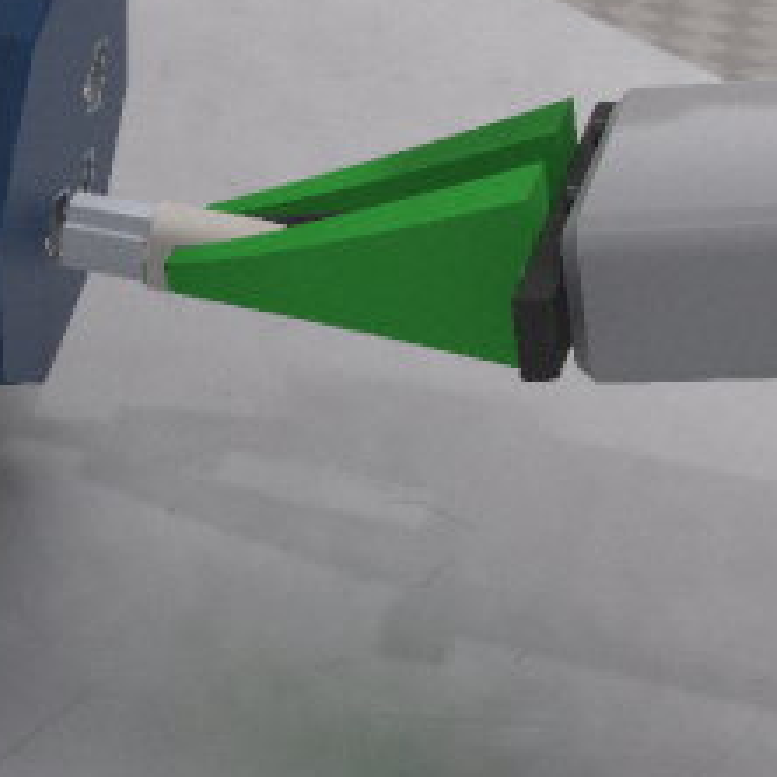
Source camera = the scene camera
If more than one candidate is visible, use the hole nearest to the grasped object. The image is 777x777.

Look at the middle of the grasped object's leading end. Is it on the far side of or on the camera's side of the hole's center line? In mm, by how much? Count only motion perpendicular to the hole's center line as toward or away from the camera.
Unclear from this view: somewhere between 6.0 mm to the camera's side and 7.0 mm to the far side. A closer look or another angle would help.
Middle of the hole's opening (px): [58, 226]
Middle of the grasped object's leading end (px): [68, 227]
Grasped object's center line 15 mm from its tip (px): [152, 243]
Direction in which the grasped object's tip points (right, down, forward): [-0.95, -0.18, 0.26]
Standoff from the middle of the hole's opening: 1.8 mm
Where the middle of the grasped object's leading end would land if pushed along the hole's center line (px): [58, 226]
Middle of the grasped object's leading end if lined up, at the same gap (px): [68, 228]
